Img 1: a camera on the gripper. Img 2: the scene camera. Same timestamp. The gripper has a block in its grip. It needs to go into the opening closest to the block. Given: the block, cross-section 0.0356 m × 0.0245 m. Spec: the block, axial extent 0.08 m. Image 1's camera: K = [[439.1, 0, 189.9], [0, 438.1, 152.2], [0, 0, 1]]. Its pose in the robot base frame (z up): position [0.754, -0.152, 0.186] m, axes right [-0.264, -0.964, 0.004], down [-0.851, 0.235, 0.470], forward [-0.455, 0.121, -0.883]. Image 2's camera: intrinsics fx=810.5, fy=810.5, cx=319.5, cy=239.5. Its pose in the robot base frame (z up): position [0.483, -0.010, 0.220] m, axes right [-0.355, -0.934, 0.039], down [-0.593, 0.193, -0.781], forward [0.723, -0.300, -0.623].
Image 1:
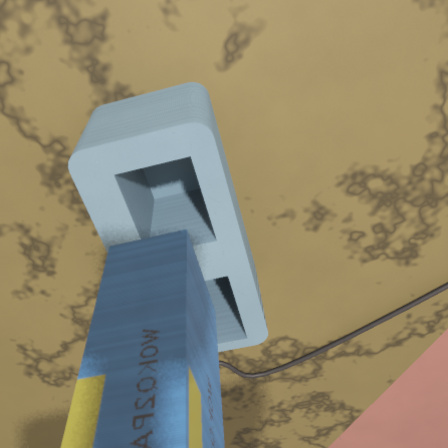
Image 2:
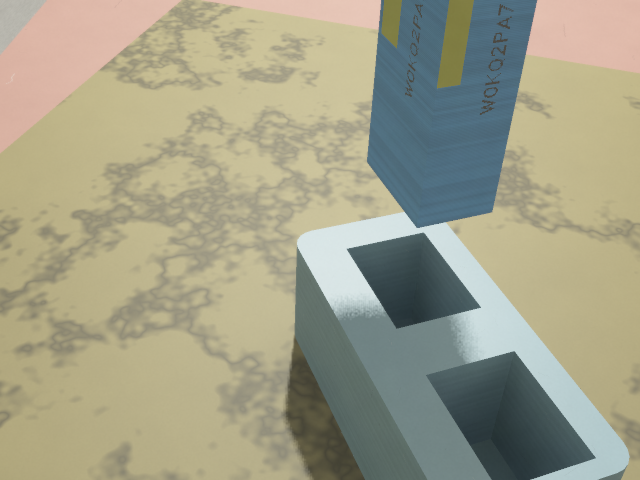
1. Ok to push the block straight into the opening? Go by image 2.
Yes. It's lined up and straight, so guide it straight in.
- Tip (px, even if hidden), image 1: [164, 278]
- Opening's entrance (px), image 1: [167, 209]
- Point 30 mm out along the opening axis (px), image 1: [164, 261]
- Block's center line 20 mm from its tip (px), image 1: [161, 329]
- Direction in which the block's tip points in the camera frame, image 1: [0.00, -0.47, 0.88]
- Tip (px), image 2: [426, 188]
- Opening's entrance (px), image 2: [411, 277]
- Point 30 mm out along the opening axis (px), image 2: [421, 204]
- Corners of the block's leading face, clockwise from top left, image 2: [369, 164], [435, 152], [488, 213], [417, 228]
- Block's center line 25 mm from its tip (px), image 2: [437, 115]
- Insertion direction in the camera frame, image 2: [-0.04, 0.78, 0.62]
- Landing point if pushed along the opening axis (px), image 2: [413, 279]
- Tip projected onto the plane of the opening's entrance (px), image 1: [169, 211]
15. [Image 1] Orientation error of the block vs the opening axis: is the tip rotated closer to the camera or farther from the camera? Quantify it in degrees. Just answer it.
0 deg
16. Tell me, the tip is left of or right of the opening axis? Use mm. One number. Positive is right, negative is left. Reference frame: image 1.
0.7
